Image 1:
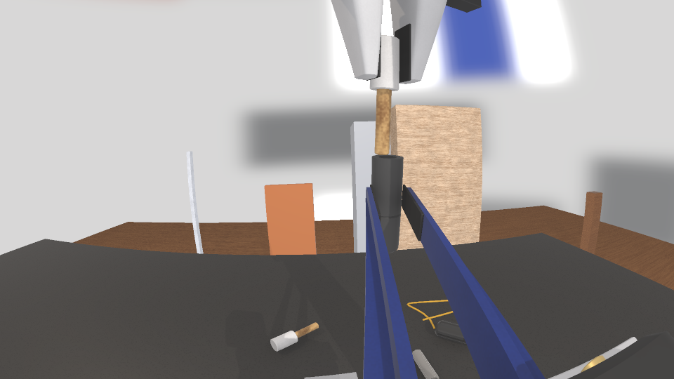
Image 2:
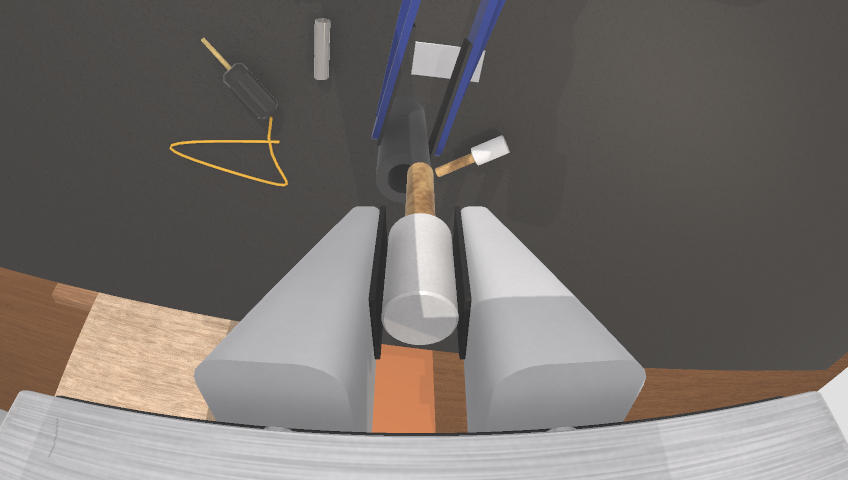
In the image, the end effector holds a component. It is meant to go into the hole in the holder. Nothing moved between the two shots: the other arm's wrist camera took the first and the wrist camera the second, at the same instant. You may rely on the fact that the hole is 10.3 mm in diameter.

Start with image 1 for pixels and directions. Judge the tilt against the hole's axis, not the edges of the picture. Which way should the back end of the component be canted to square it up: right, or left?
It should be canted left.
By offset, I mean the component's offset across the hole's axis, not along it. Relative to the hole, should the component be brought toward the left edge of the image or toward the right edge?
It should be brought toward the right edge.
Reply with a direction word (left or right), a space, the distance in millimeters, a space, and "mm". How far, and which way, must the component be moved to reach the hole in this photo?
right 3.2 mm
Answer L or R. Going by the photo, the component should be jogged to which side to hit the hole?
R
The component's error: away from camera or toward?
Toward the camera.
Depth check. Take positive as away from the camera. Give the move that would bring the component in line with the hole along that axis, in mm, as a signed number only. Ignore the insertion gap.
+5.0
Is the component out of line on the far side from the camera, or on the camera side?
On the camera side, 5.0 mm.
